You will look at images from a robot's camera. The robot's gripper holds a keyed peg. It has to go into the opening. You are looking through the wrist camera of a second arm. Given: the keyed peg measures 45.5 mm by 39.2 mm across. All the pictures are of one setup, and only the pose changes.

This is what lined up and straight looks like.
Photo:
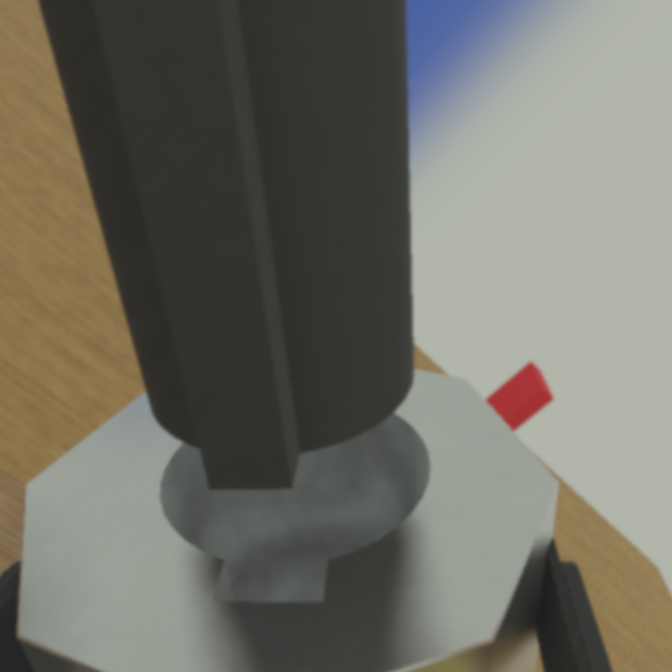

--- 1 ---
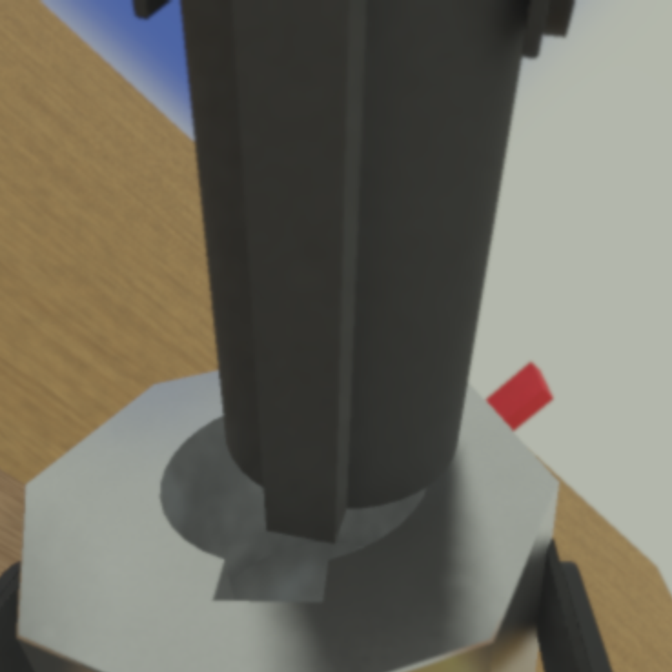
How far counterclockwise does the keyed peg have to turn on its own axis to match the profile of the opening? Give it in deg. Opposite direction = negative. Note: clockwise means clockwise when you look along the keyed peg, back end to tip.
8.7
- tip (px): [342, 424]
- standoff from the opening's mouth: 3 mm

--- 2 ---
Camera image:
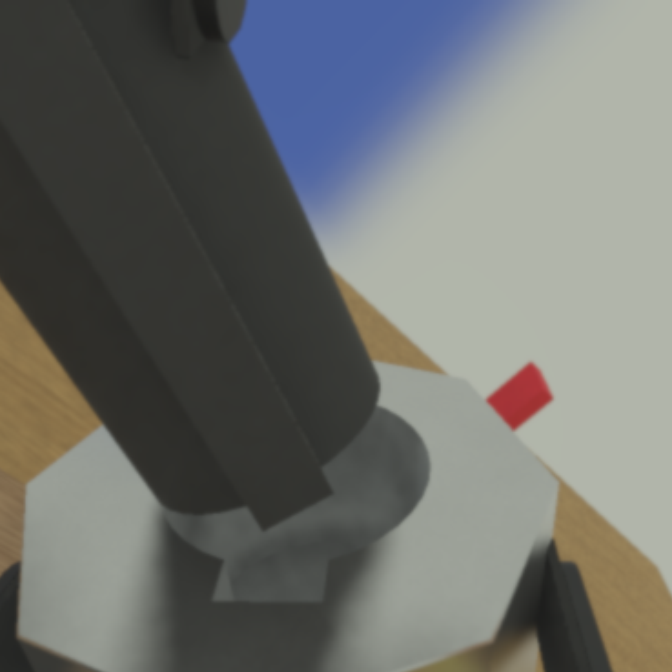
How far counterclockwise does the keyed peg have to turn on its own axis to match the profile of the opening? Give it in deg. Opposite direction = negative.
-22.0
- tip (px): [264, 426]
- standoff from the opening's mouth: 8 mm

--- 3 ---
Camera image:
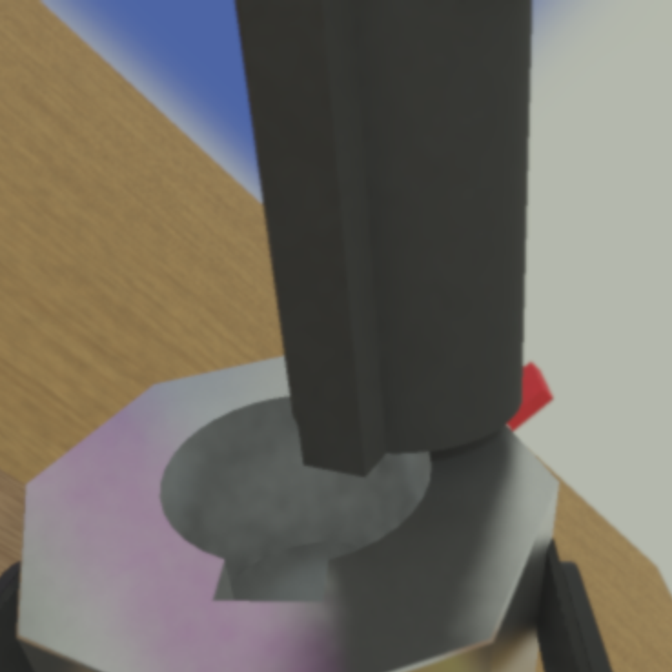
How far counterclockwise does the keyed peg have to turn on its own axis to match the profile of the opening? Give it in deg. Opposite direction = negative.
22.4
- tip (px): [405, 396]
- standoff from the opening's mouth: 5 mm

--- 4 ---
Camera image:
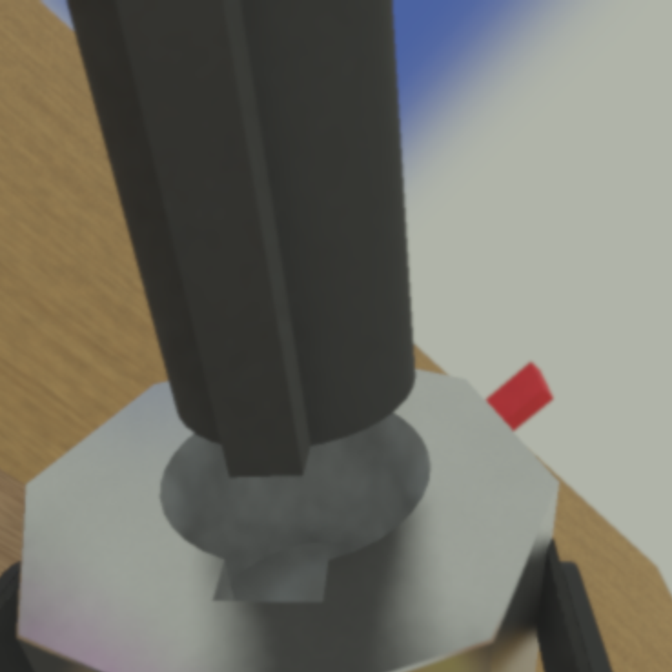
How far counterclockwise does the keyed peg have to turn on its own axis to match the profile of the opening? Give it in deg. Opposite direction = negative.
0.8
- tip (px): [296, 382]
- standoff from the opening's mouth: 11 mm

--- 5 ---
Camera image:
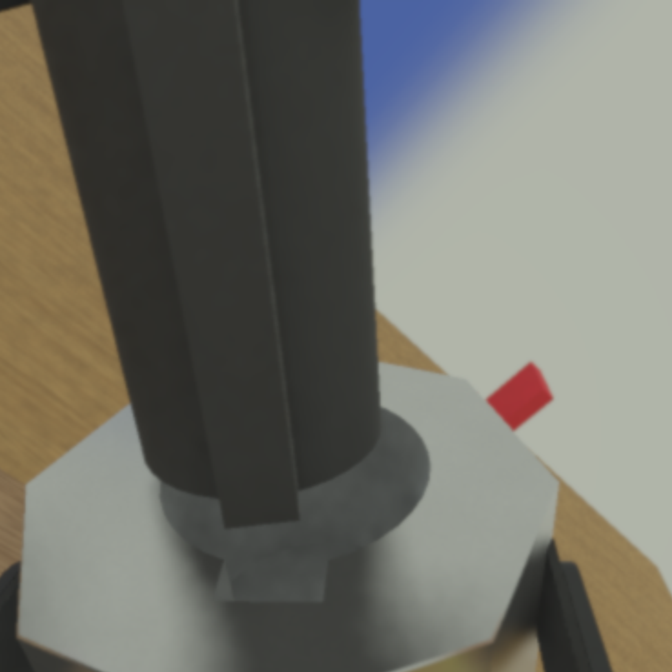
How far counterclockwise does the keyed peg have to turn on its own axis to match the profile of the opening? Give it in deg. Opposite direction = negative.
-10.1
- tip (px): [263, 429]
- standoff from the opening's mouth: 4 mm
